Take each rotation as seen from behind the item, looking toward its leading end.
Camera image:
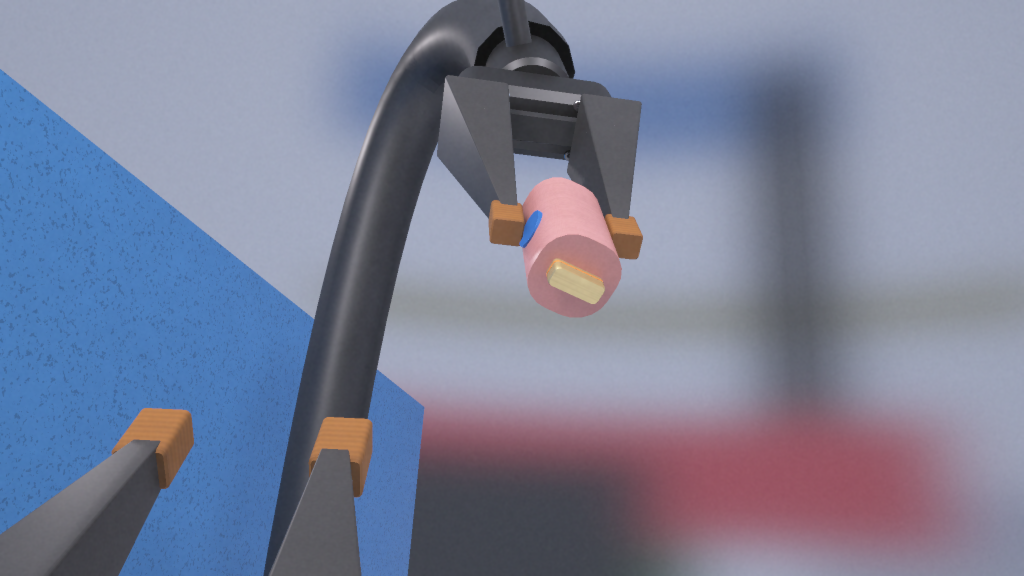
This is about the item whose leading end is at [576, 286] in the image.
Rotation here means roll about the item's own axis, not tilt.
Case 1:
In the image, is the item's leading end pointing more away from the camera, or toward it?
Toward

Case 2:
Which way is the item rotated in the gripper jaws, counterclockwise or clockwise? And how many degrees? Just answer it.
Counterclockwise, 19.7 deg

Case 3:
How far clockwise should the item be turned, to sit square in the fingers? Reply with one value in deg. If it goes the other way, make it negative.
19.7
